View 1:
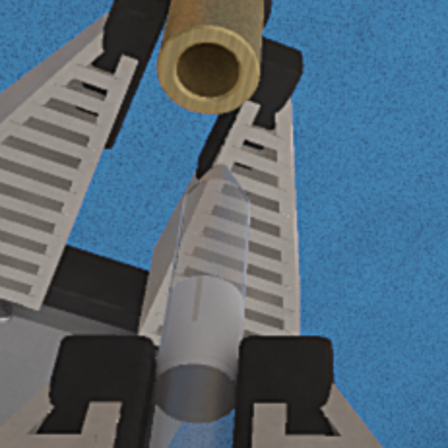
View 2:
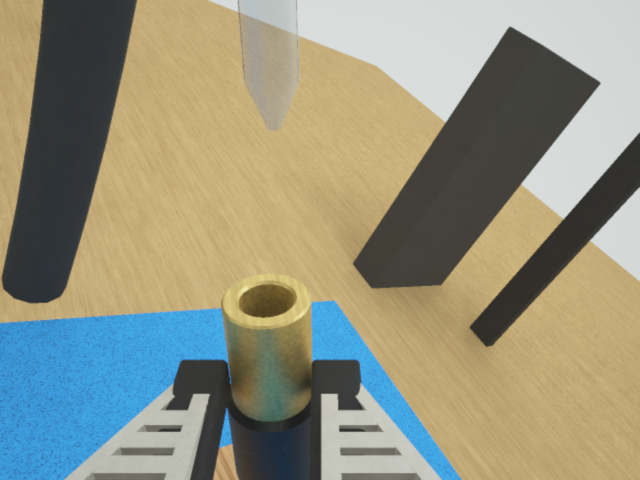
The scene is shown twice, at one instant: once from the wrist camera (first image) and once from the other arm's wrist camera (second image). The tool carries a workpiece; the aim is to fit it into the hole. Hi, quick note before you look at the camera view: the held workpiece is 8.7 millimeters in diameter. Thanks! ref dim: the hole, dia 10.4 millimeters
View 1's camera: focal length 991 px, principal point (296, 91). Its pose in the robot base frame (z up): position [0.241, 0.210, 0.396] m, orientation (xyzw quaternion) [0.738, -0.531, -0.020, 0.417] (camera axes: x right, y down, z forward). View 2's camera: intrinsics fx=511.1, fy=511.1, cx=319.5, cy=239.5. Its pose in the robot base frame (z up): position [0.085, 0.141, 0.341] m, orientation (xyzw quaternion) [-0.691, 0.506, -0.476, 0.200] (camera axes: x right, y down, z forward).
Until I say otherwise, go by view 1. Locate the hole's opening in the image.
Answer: (207, 72)
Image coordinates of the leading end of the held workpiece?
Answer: (220, 170)
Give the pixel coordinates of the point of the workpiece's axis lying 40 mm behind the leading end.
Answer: (194, 406)
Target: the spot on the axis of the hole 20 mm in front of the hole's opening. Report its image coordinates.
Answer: (197, 141)
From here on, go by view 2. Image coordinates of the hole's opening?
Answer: (266, 298)
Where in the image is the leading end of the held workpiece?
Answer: (274, 128)
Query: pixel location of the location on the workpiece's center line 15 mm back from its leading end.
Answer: (269, 30)
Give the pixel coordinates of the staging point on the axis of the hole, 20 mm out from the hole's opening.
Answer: (259, 202)
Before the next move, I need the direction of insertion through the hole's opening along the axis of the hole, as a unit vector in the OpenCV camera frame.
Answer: [0.01, 0.86, 0.51]
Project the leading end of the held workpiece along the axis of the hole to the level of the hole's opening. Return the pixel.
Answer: (282, 283)
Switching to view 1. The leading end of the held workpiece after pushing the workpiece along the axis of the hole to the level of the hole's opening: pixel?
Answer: (233, 55)
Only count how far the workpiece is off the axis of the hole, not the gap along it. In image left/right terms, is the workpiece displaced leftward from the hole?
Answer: No
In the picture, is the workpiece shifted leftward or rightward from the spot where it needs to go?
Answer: It's shifted rightward.
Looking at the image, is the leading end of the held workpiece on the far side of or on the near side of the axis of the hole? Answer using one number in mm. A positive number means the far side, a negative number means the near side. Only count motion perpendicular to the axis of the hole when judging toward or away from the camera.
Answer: -3.7
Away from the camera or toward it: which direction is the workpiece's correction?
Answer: Away from the camera.
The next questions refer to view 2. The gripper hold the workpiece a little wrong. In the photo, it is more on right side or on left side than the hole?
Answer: Right side
